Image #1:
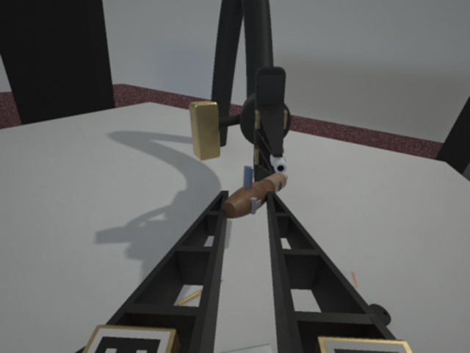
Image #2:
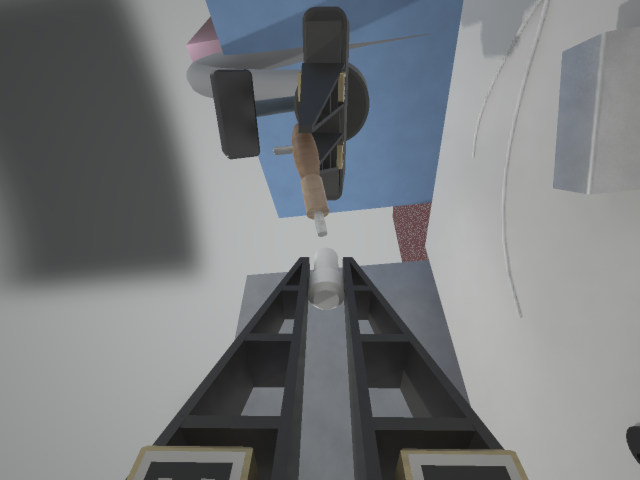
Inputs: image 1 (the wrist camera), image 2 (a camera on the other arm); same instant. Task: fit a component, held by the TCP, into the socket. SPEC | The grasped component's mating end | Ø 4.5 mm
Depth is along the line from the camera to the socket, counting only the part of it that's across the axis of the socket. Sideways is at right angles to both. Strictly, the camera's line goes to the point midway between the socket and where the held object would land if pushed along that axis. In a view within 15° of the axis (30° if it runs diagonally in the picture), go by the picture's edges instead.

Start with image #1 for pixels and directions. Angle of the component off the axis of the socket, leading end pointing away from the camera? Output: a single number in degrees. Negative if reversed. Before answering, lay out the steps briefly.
Leading end at (284, 177)
50 mm back along its center line: (250, 197)
If it were straight, that would be at (299, 222)
The difference has a component of 29.5 px nearer to the camera
At about 1.79 px/mm, that's 29.5 / 1.79 = 16.5 mm
Its back end leans asin(16.5 / 50) = 19° that way, so its leading end points further from the camera
=> +19
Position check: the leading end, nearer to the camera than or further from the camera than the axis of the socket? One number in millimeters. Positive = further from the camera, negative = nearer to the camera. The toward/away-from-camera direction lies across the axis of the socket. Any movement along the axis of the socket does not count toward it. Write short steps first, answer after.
Image #1: leading end at (284, 177), socket at (280, 168)
Image #2: leading end at (322, 234), socket at (326, 257)
Let g be the gap along the axis, d the offset away from image #1's camera, and s the offset to the right in image #1
s ≈ 0.9 mm
In image #1 it looks 6.4 mm out along the axis: 0.41 g + 0.91 d - 0.01 s = 6.4
In image #2 it looks 10.1 mm out along the axis: 0.56 g - 0.28 d - 0.78 s = 10.1
Solving: g = 18.6 mm, d = -1.3 mm
=> -1.3
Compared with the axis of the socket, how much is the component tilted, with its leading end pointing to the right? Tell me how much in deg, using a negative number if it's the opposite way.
+22
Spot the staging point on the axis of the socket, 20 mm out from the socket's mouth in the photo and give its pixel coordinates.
(284, 180)
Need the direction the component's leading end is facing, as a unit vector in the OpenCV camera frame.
[0.51, -0.20, 0.84]
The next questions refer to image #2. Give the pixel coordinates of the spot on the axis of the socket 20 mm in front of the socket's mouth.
(326, 231)
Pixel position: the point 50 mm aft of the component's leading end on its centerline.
(305, 153)
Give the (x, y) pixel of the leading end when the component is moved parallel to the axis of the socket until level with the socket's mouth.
(322, 258)
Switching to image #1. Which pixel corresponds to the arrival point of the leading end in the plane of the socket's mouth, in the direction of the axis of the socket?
(281, 166)
